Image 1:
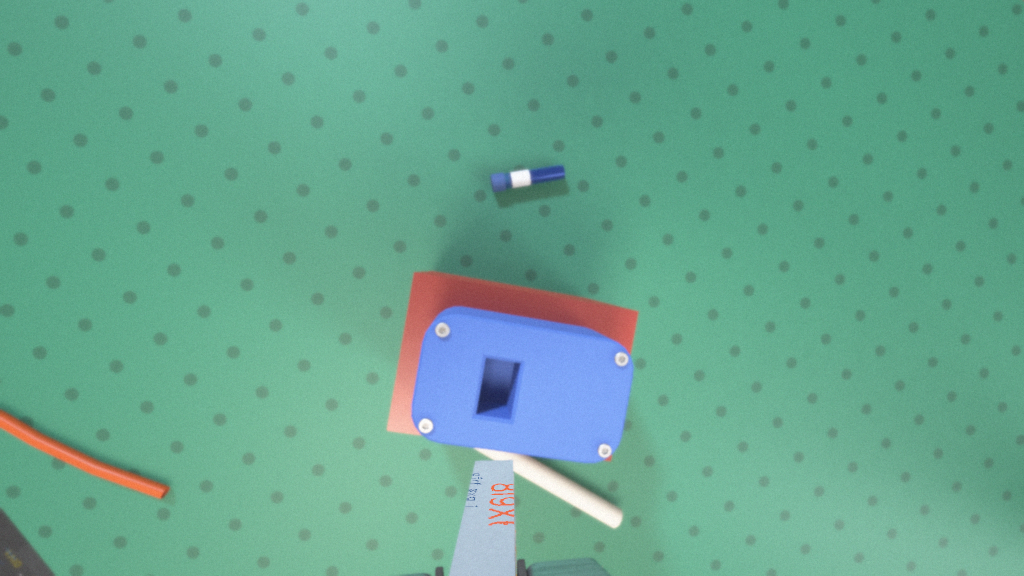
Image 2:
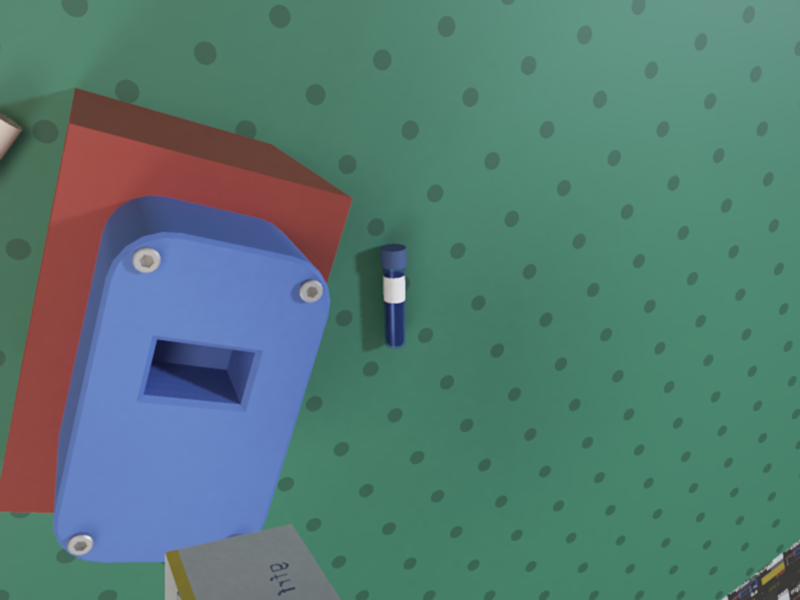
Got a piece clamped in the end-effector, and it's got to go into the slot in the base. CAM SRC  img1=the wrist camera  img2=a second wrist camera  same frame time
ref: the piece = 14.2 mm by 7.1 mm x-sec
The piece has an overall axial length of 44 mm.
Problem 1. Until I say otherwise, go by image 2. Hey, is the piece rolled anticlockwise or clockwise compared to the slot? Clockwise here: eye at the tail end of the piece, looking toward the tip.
Anticlockwise
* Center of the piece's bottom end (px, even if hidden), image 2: (228, 560)
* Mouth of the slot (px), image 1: (498, 389)

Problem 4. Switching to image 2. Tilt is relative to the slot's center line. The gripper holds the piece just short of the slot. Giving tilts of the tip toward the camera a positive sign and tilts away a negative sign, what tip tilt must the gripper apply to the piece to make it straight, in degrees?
+3.6°
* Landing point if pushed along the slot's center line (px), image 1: (485, 405)
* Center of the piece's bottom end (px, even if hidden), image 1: (495, 496)
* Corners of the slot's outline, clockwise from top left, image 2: (157, 341), (256, 354), (241, 407), (143, 397)
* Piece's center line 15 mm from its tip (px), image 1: (492, 538)
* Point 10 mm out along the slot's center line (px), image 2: (209, 400)
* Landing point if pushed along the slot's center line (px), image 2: (174, 356)
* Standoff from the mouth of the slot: 55.5 mm

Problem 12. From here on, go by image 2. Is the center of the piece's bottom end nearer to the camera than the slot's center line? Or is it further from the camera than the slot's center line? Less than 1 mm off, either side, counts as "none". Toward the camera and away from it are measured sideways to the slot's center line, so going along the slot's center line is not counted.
Nearer

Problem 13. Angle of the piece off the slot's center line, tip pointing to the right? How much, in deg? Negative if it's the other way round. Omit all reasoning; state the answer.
-6.2
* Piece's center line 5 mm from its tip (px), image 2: (240, 587)
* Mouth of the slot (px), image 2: (201, 375)

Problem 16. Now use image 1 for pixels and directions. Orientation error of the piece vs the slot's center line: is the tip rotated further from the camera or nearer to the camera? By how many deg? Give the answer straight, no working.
5.7° further

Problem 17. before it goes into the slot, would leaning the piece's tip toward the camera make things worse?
no

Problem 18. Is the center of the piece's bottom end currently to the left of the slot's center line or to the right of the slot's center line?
Left
